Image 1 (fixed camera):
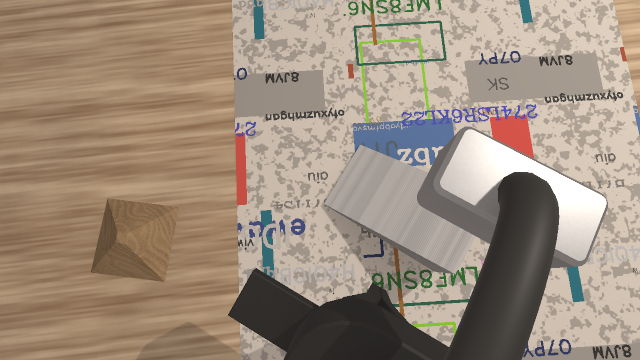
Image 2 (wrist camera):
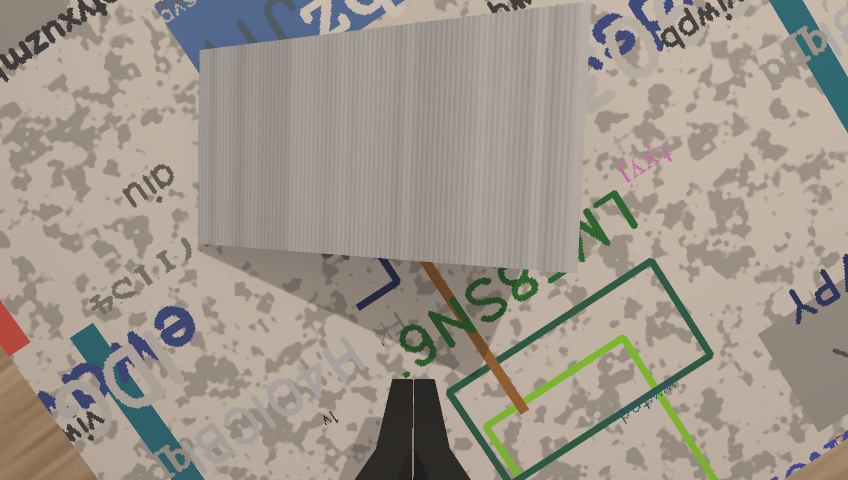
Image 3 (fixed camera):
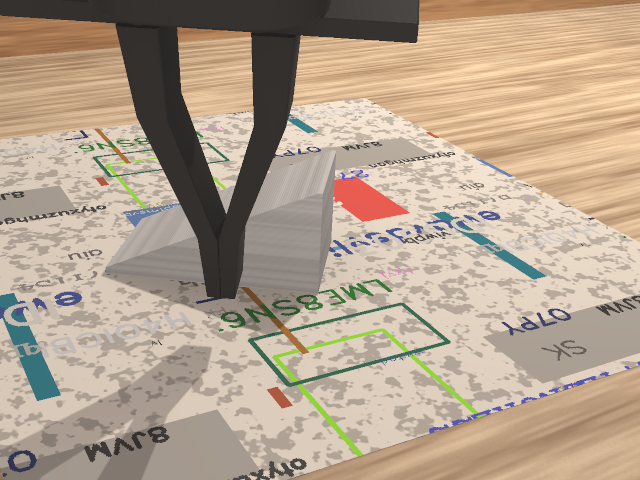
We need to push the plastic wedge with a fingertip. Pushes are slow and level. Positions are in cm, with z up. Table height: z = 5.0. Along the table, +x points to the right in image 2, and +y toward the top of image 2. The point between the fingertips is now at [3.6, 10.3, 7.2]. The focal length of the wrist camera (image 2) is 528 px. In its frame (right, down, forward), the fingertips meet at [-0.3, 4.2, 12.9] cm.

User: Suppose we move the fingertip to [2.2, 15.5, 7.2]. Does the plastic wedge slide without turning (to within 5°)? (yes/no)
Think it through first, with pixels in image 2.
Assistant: The push goes from [413, 410] to [357, 199].
In image 2, it goes mostly up.
The center of mass is at [416, 150].
The push's line passes left of the center of mass.
Pushing up, left of the center of mass, turns it clockwise.
Answer: no

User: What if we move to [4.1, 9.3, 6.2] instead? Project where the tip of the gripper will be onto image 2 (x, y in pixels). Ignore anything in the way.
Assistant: [434, 434]
